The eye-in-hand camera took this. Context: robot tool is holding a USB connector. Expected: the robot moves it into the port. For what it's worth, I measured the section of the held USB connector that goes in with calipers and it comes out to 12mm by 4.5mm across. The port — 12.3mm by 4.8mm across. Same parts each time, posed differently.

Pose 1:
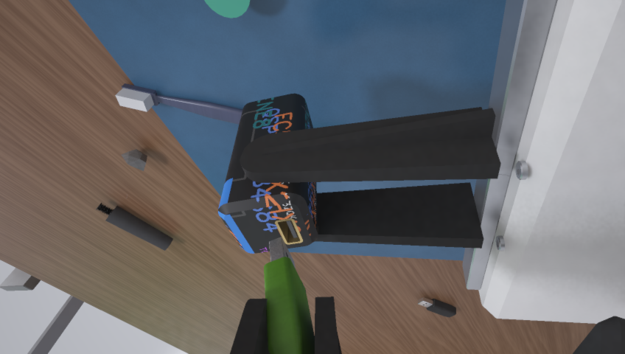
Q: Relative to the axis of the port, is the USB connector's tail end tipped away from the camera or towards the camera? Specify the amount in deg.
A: 17.3° towards

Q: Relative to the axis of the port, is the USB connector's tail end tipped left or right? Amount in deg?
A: 7.2° right

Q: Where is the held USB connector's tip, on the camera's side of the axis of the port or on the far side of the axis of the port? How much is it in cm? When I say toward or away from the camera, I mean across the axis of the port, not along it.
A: 0.25 cm to the far side

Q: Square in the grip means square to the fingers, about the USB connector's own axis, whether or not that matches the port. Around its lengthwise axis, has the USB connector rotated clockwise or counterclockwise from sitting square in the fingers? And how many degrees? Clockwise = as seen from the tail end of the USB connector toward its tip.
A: 16.6° counterclockwise

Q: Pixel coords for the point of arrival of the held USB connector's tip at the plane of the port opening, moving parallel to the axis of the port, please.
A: (282, 236)

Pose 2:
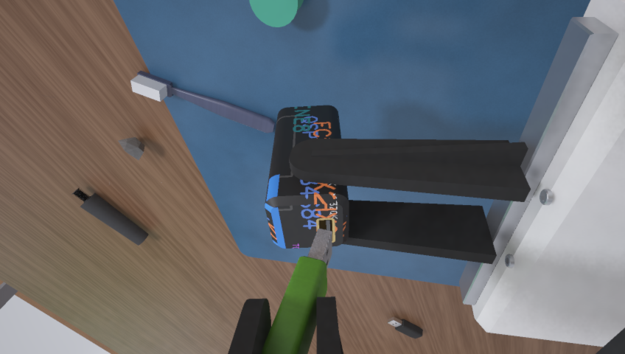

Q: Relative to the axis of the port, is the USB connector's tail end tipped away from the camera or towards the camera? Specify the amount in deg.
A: 0.1° away

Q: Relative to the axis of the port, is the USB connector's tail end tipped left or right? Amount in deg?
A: 17.8° left

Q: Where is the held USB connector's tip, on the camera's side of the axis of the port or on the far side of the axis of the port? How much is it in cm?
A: 0.98 cm to the camera's side

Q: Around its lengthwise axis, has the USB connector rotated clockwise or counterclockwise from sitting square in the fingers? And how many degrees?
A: 0.1° counterclockwise

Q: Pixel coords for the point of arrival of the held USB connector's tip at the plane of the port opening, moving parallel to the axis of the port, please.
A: (324, 212)

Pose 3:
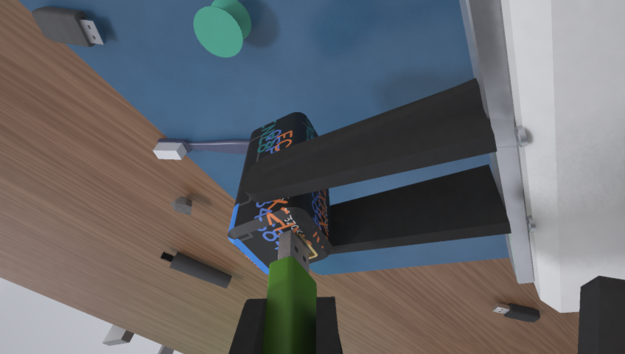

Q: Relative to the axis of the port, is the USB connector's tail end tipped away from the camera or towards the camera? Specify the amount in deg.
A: 2.5° towards

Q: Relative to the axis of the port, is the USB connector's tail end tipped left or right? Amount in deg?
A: 0.7° right

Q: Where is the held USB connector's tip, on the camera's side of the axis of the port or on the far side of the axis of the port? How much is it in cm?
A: 0.37 cm to the camera's side

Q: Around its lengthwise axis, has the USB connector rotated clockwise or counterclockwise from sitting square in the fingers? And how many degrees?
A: 24.9° counterclockwise

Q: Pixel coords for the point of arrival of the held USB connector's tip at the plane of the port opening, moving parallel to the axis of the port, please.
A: (294, 240)

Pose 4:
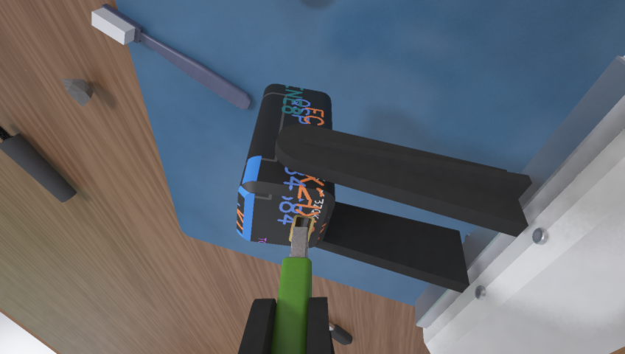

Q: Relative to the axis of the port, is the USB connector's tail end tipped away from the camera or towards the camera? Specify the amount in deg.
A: 1.2° away

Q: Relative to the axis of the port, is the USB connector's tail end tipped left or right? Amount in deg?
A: 1.5° left

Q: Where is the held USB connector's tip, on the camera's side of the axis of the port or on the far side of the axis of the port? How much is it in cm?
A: 0.15 cm to the far side

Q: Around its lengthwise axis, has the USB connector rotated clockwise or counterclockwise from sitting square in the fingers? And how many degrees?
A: 1.4° clockwise

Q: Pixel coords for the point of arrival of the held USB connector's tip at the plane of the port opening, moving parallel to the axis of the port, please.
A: (301, 232)

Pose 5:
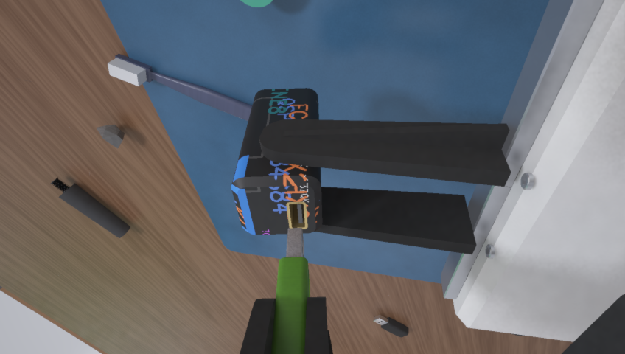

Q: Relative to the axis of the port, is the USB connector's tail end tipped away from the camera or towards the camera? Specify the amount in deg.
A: 0.0°

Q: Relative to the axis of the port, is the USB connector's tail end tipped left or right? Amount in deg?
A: 0.0°

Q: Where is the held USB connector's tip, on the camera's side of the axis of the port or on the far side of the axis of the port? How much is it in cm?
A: 0.00 cm

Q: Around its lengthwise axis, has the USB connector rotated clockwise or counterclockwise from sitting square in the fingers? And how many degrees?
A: 0.0°

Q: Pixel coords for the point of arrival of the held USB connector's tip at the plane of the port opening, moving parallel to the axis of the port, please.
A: (297, 216)

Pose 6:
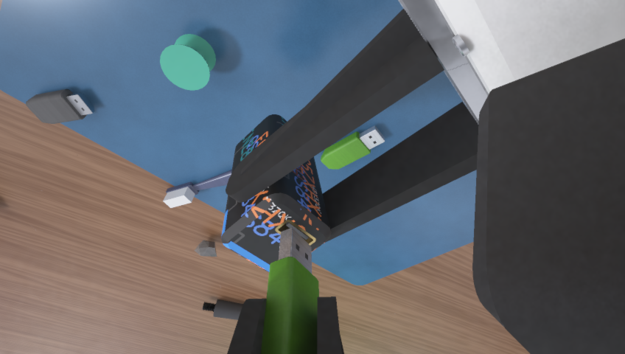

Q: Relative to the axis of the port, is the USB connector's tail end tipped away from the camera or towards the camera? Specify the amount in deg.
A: 7.2° away

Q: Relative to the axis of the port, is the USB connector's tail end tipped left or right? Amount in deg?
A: 6.6° left

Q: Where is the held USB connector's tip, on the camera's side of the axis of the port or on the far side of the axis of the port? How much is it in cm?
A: 0.01 cm to the camera's side

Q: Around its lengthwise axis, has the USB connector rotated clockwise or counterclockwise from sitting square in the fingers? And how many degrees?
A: 27.8° counterclockwise

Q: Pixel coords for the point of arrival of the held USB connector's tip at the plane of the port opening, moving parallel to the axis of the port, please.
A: (296, 234)

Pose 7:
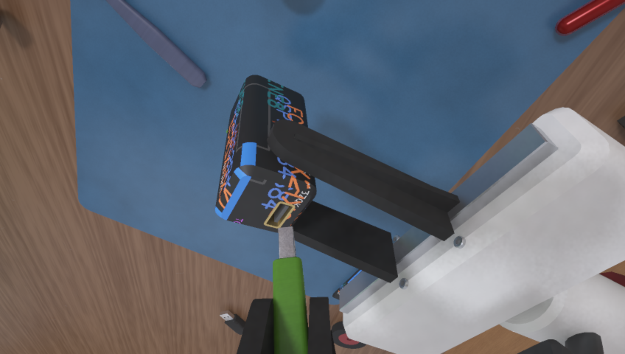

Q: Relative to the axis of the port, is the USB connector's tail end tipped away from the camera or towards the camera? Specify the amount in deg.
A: 0.4° away

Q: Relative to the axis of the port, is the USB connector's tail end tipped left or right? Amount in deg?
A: 0.7° right

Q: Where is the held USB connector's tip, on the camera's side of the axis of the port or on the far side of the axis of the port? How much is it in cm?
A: 0.42 cm to the camera's side

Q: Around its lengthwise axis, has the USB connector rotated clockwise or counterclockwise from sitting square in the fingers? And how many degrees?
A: 0.1° clockwise

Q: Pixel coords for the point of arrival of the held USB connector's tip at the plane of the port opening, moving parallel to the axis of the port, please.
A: (285, 207)

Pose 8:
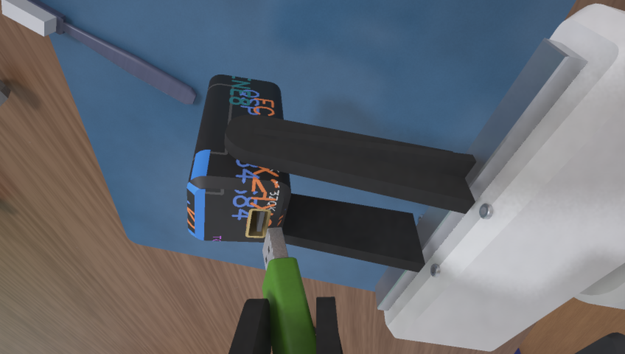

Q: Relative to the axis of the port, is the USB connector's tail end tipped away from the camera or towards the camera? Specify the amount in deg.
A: 1.5° away

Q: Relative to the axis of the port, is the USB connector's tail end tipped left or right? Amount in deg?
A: 7.7° right

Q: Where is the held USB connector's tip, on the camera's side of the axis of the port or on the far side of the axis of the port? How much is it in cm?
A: 0.46 cm to the far side

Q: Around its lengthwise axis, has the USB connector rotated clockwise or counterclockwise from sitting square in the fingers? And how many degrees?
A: 16.0° clockwise

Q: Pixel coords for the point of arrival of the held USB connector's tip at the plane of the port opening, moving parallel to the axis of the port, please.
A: (271, 232)
